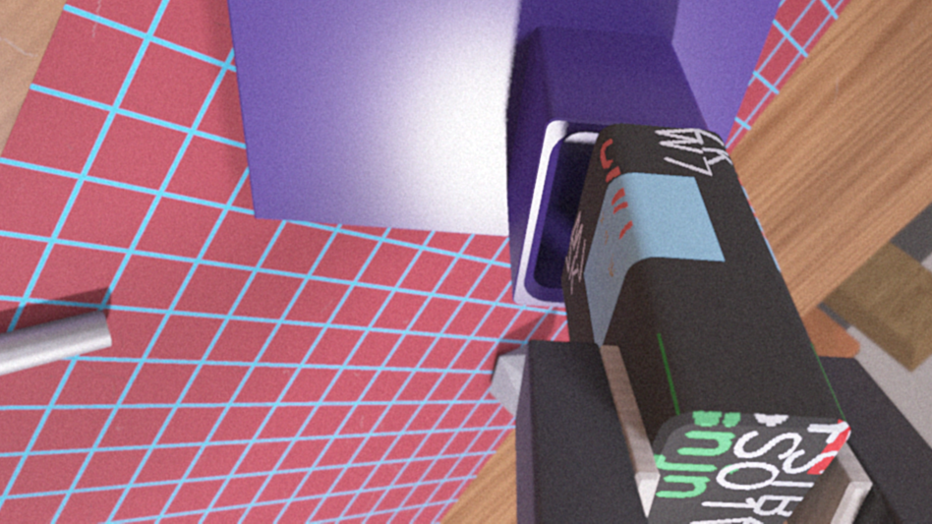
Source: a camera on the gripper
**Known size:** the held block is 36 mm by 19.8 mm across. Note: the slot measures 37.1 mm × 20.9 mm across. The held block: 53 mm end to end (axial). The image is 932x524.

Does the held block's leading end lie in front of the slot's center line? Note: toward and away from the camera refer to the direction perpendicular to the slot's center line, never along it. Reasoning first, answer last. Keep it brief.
Leading end at (635, 215), slot at (603, 227)
Gap along the axis ≈ 7.6 mm
Pushed straight in, it lands at (628, 186)
Its miss has a component of 33.7 px toward the viewer
Scale that way ≈ 4.26 px/mm
Offset = 33.7 / 4.26 = 7.9 mm
Final answer: Yes
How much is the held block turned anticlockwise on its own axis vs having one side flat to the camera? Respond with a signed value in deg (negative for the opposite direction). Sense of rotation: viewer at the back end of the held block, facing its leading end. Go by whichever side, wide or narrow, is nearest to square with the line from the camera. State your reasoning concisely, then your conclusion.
Across its leading end, its midline runs from (581, 211) to (688, 218)
Square to the camera, that would run from (581, 228) to (690, 201)
So it's rolled about 24° clockwise
Final answer: -24
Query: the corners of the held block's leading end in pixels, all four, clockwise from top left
(603, 123), (720, 133), (661, 290), (563, 284)
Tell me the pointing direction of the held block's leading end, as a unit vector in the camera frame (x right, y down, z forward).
[-0.01, -0.67, 0.74]
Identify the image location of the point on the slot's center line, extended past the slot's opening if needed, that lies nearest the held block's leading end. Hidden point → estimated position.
(608, 255)
